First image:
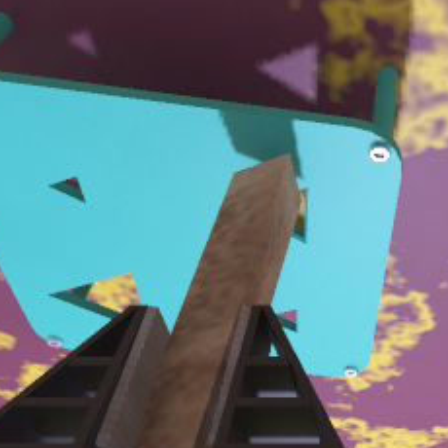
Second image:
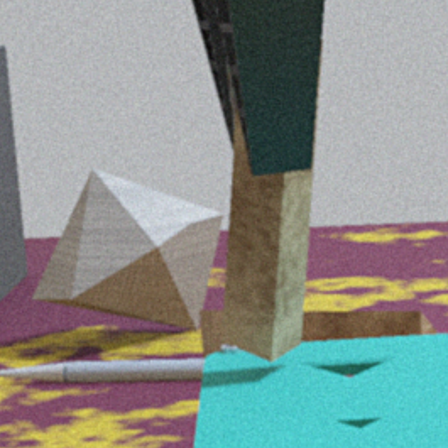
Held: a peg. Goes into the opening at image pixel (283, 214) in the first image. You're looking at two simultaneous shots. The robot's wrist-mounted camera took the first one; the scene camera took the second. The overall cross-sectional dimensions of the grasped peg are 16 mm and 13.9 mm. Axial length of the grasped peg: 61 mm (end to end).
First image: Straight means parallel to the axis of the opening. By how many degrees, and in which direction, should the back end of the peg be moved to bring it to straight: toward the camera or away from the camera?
8°, toward the camera

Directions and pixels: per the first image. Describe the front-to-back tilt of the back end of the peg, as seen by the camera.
Leaning away from the camera

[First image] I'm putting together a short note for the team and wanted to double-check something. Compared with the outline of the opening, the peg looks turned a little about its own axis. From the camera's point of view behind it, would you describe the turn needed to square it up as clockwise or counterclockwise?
Clockwise

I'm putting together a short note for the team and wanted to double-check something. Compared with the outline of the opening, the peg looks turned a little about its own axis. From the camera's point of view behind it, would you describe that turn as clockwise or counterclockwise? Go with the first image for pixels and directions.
Counterclockwise

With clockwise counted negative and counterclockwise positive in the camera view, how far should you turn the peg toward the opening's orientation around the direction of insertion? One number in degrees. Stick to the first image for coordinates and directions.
-8°

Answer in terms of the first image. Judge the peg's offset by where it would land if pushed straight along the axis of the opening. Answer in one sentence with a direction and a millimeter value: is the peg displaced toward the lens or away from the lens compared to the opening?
It is displaced 15.9 mm toward the lens.

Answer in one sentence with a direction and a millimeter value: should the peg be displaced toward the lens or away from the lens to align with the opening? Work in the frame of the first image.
It should be displaced 15.9 mm away from the lens.

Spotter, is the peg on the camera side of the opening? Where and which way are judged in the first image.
Yes

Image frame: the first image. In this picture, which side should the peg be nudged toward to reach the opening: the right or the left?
It should be nudged toward the right.

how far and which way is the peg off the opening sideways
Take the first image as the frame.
3.9 mm left

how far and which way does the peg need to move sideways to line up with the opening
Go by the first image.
3.9 mm right

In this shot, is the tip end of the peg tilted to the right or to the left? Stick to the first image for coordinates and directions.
It's tilted to the right.

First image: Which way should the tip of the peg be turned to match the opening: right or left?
Left

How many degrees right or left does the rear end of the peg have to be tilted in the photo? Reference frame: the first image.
3° right.
